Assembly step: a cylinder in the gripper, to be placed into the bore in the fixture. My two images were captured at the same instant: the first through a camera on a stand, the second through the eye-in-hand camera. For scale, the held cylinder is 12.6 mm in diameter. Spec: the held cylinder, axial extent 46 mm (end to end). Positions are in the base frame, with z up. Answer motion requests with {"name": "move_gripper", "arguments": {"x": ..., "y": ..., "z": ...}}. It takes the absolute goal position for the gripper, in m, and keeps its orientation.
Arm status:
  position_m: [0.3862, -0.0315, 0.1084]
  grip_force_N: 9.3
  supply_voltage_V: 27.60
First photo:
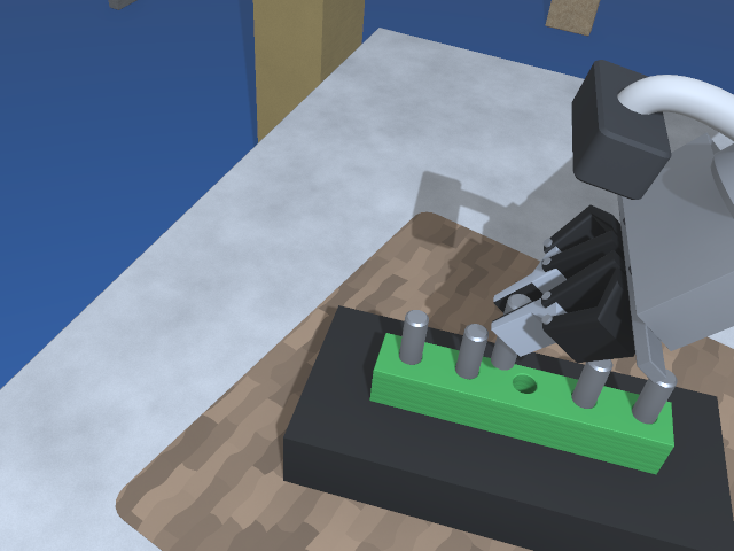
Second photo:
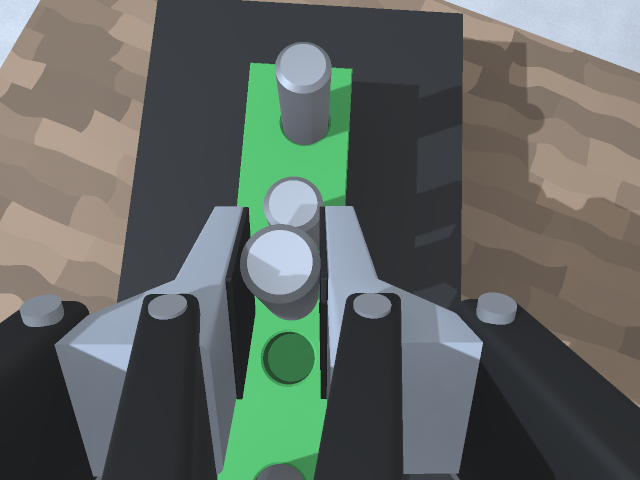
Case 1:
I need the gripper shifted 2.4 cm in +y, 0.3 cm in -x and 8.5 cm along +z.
{"name": "move_gripper", "arguments": {"x": 0.3832, "y": -0.0075, "z": 0.1934}}
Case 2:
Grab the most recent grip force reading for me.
9.3 N
